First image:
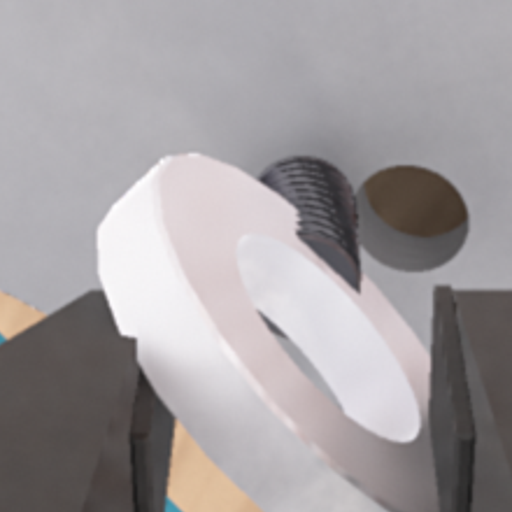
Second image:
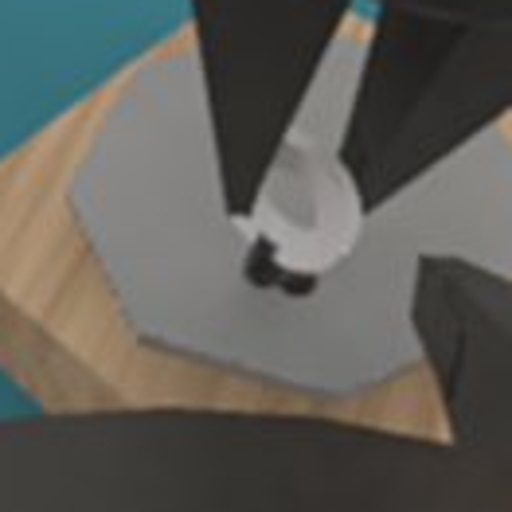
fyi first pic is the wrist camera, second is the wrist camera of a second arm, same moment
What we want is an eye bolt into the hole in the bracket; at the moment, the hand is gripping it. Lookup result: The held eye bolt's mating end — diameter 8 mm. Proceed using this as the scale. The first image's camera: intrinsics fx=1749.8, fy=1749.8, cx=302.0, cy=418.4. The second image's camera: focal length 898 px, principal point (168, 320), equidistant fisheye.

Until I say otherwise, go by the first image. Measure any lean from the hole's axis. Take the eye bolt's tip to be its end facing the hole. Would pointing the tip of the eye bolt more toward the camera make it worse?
No
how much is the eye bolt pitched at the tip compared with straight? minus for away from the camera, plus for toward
-7°
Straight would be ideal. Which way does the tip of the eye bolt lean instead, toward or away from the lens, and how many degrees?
Away from the lens, 7°
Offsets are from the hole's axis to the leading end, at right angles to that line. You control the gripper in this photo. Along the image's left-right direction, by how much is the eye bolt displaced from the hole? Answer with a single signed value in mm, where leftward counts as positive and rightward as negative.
+8 mm
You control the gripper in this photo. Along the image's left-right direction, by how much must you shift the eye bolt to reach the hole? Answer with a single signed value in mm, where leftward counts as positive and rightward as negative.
-8 mm
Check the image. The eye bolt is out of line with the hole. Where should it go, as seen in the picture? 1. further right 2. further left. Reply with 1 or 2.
1
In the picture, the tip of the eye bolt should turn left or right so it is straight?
right
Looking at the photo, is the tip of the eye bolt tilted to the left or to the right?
To the left.
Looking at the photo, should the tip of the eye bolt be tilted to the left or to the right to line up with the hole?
To the right.
